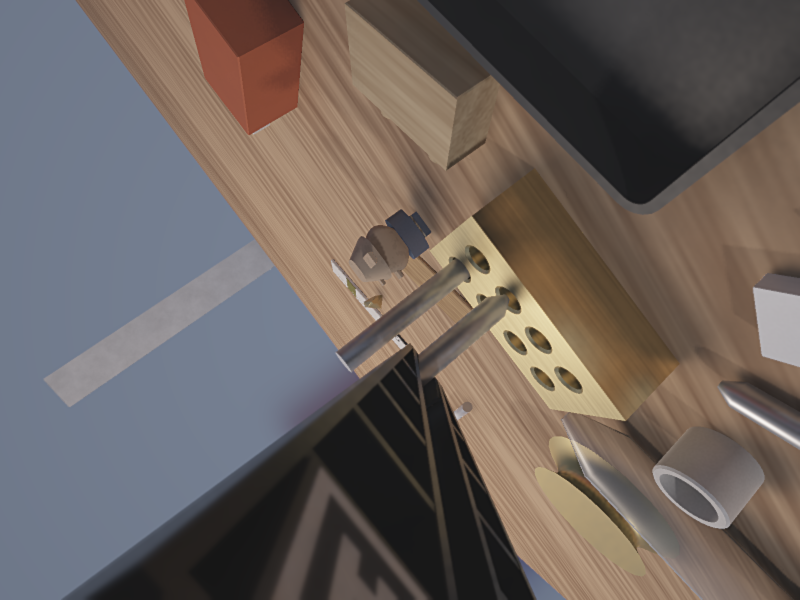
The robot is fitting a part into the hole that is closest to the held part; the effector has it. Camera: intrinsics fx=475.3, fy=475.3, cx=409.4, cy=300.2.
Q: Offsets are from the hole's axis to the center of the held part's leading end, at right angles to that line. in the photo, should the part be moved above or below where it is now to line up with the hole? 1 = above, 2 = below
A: 2

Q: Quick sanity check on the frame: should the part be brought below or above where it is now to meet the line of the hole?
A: Below

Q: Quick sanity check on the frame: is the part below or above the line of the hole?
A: Above

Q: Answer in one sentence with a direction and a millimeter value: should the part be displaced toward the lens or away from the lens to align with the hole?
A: It should be displaced 1.5 mm away from the lens.
